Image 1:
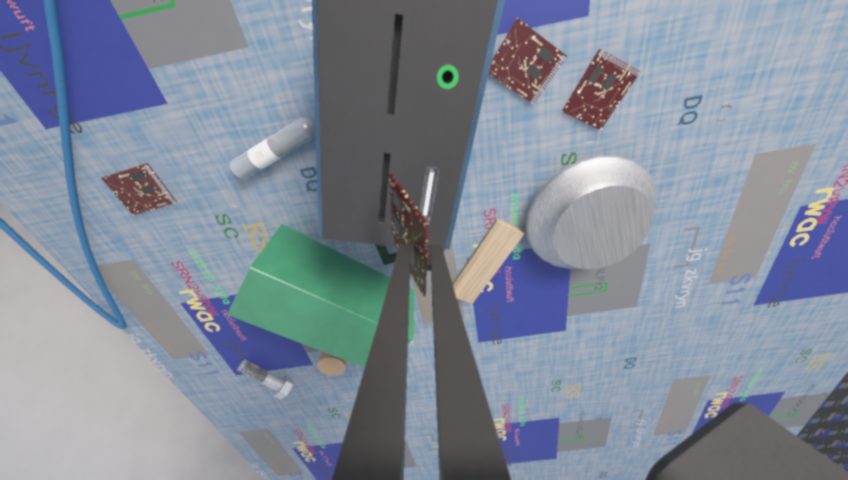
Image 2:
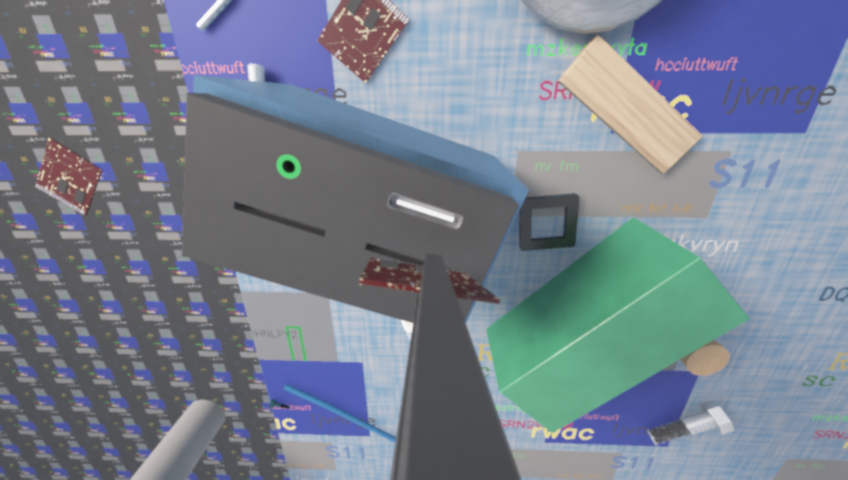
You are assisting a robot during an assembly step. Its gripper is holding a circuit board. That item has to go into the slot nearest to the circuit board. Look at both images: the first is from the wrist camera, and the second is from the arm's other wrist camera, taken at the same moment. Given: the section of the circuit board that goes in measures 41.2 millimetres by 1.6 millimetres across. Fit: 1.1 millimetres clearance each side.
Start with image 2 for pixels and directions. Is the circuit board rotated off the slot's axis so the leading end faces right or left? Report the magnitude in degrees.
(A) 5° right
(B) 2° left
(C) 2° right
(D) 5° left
D
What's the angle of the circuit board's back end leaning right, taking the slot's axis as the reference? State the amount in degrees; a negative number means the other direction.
5
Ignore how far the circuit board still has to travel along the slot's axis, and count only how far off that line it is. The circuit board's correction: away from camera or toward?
Away from the camera.
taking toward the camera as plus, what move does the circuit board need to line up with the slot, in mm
-5 mm
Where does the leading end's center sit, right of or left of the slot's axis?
Right
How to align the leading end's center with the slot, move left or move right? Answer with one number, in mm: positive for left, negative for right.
5
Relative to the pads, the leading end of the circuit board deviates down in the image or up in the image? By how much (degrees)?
Down, 21°
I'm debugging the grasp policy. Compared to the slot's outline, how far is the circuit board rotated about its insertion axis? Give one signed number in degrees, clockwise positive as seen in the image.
-8°
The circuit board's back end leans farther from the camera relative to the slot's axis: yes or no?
No
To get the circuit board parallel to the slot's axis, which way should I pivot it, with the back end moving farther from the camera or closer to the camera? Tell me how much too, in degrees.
Farther, 21°
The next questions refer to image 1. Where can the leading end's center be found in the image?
[391, 208]
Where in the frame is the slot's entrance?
[383, 189]
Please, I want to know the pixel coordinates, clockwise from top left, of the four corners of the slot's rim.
[383, 152], [390, 153], [384, 222], [378, 221]
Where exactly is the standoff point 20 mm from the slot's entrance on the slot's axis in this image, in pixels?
[380, 204]
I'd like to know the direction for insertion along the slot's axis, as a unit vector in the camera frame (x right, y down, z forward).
[-0.02, -0.53, 0.85]
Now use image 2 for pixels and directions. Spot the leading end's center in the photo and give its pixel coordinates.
[417, 266]
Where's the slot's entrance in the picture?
[408, 259]
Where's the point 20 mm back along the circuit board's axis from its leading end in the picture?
[421, 274]
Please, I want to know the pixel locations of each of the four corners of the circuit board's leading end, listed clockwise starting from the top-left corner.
[371, 257], [462, 271], [462, 274], [370, 261]
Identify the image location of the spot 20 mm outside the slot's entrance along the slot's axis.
[404, 280]
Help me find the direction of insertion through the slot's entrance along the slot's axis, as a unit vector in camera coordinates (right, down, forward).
[0.04, -0.40, 0.92]
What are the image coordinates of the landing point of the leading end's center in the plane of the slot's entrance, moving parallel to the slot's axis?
[419, 251]
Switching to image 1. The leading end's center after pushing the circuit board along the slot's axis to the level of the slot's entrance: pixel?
[393, 196]
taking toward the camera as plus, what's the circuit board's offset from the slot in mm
-3 mm
